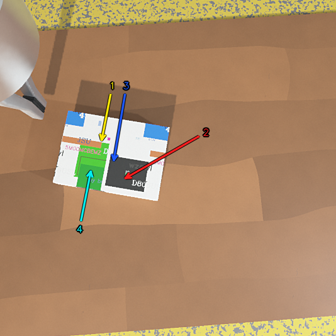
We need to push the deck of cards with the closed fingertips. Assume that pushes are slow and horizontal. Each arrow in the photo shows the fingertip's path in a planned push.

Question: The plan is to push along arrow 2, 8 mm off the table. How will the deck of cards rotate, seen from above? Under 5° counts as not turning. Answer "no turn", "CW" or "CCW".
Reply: CW
